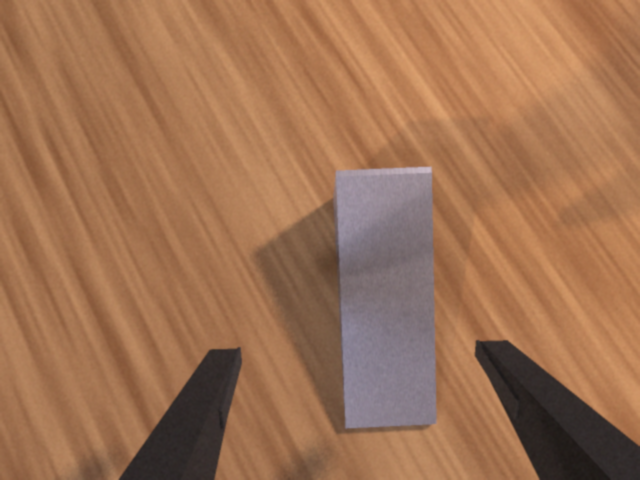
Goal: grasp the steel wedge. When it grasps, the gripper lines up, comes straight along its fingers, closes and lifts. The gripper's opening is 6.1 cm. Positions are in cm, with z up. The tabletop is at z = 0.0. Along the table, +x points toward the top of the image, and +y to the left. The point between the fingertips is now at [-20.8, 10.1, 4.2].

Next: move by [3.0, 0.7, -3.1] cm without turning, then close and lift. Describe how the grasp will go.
A finger hits the steel wedge on the way in.
